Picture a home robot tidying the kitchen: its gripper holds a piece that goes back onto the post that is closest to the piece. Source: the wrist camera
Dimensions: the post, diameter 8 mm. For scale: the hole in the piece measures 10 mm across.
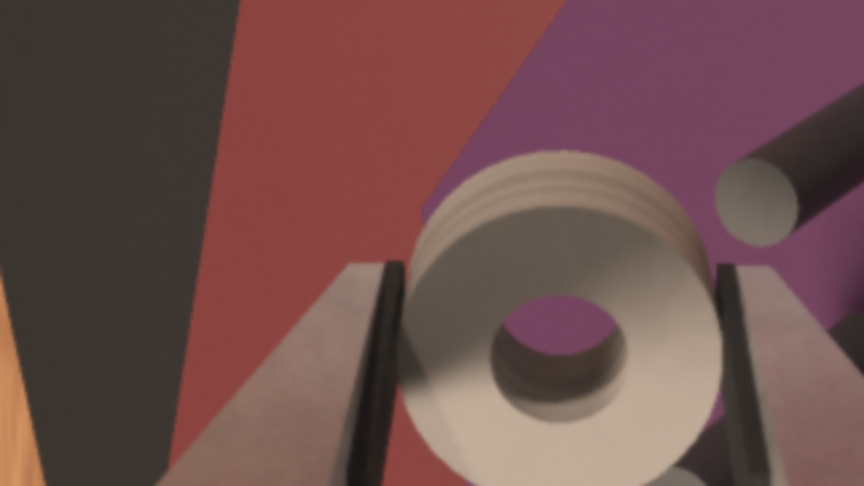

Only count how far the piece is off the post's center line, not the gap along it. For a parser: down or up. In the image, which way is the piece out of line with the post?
up
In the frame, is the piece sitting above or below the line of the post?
Above
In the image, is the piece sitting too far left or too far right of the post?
Left
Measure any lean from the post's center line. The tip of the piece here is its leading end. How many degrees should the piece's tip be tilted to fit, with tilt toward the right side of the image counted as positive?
28.7°
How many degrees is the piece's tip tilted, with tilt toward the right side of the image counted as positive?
-28.7°
